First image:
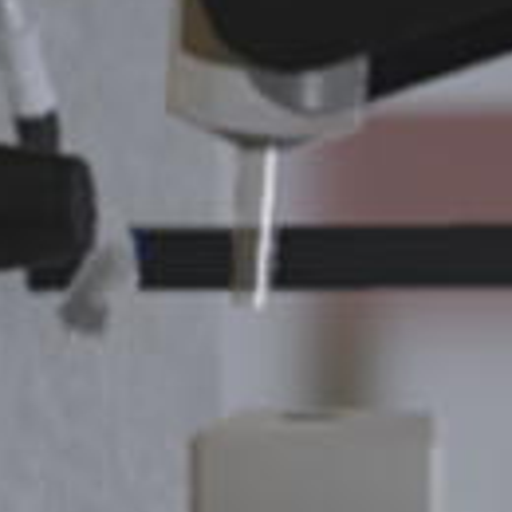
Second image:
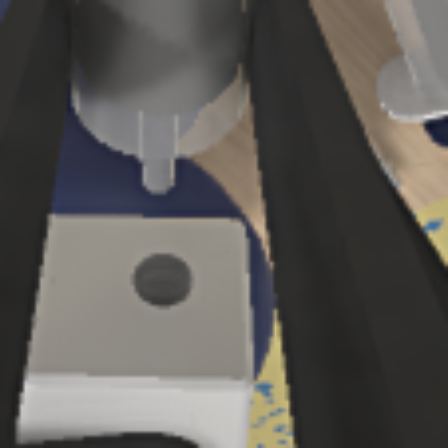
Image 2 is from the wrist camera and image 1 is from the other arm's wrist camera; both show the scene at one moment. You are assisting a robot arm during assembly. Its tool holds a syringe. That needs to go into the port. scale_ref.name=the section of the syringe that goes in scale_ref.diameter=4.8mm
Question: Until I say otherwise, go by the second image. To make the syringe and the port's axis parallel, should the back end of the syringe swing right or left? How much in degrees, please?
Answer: 0.0°
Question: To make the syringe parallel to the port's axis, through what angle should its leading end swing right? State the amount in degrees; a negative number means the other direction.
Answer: 0.0
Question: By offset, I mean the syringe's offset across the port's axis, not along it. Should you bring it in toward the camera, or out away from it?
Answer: In toward the camera
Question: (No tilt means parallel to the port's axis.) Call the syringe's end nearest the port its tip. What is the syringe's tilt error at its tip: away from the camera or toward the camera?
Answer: The tip is off by 3.8° away from the camera.
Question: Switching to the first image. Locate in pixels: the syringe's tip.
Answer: (250, 305)
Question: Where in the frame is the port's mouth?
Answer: (312, 416)
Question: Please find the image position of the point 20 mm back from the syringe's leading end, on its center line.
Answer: (264, 108)
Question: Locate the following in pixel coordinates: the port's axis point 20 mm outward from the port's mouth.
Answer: (314, 224)
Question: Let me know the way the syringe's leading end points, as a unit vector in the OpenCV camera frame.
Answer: [-0.08, 0.99, 0.14]
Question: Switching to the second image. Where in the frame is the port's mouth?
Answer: (163, 279)
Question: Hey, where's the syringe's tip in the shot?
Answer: (158, 179)
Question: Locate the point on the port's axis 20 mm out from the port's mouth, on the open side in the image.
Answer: (165, 180)
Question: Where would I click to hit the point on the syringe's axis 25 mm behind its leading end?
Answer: (159, 49)
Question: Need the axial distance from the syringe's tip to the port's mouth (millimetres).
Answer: 11.5 mm
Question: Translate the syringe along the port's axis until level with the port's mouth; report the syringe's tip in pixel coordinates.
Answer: (157, 234)
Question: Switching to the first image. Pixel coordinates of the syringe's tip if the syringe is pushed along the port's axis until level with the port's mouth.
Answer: (250, 415)
